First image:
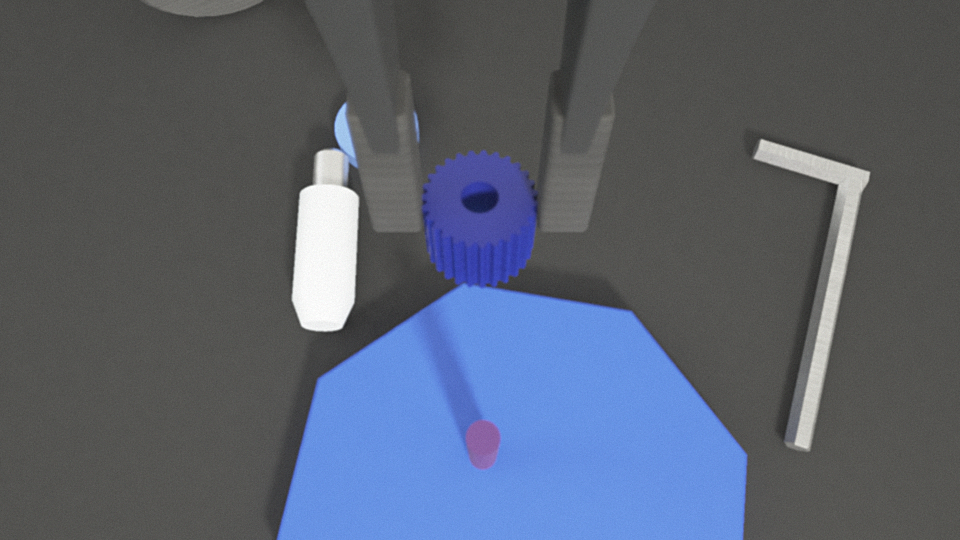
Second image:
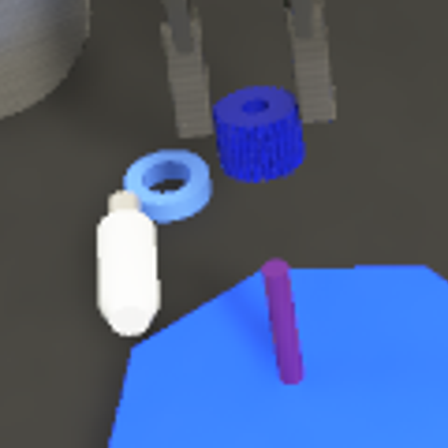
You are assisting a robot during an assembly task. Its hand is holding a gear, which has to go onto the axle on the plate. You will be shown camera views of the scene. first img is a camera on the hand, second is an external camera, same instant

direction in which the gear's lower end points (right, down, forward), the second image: [0.10, 0.84, 0.53]
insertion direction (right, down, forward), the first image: [0.00, 0.33, 0.94]

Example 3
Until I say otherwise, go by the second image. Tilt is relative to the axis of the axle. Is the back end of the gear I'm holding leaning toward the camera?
No.

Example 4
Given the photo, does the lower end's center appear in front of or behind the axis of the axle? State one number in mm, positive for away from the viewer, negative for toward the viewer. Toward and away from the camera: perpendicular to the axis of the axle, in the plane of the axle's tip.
40.7

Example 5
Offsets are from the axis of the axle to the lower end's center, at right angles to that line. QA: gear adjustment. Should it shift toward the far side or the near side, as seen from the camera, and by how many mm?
Near side, 40.7 mm
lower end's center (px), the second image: (262, 160)
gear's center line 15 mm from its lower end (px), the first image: (479, 201)
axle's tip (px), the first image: (483, 437)
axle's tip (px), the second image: (275, 268)
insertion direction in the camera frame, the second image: [0.09, 0.75, 0.66]
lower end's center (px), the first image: (479, 241)
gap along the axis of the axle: 2.8 mm
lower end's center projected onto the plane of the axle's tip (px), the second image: (264, 168)
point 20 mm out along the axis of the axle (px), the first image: (483, 424)
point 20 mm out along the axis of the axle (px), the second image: (265, 208)
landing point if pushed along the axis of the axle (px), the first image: (479, 245)
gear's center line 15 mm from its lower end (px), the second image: (255, 111)
